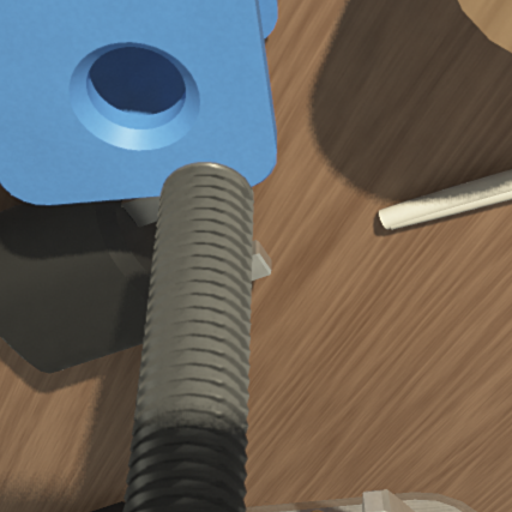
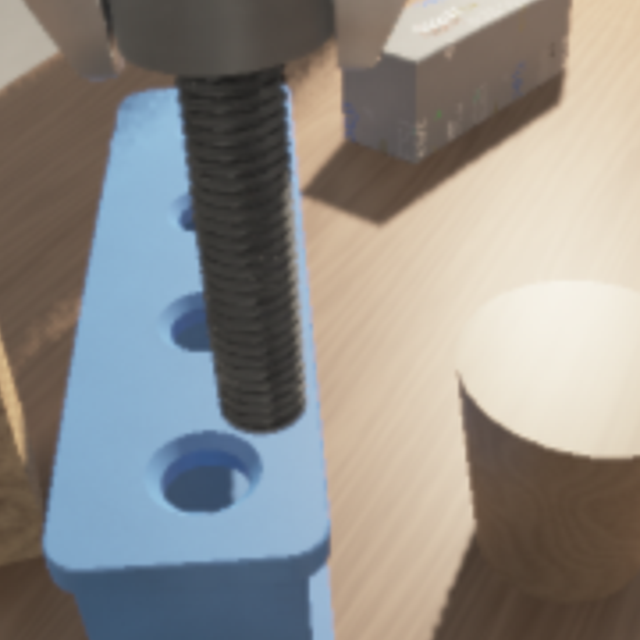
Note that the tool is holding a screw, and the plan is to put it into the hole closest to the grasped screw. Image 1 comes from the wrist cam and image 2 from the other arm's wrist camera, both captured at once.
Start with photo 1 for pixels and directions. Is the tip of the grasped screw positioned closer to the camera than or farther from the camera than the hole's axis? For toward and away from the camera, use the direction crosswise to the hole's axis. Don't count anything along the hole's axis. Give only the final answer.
farther
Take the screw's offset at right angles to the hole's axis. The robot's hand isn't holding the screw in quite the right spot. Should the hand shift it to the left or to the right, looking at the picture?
It should shift it to the left.
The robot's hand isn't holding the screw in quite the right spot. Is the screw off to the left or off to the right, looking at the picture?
It's off to the right.
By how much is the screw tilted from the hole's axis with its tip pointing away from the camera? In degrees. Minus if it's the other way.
-1
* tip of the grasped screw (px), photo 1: [207, 195]
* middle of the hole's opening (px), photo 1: [134, 98]
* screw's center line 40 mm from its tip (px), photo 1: [187, 466]
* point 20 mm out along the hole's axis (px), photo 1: [118, 199]
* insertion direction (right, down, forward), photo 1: [0.00, -0.75, 0.66]
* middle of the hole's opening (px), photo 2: [203, 471]
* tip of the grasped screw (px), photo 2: [263, 406]
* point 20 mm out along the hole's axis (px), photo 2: [186, 365]
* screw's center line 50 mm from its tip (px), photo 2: [228, 55]
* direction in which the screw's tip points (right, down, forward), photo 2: [0.06, 0.70, 0.71]
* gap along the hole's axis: 15.6 mm
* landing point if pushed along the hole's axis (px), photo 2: [271, 488]
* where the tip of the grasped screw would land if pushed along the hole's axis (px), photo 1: [213, 119]
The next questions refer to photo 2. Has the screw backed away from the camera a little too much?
No
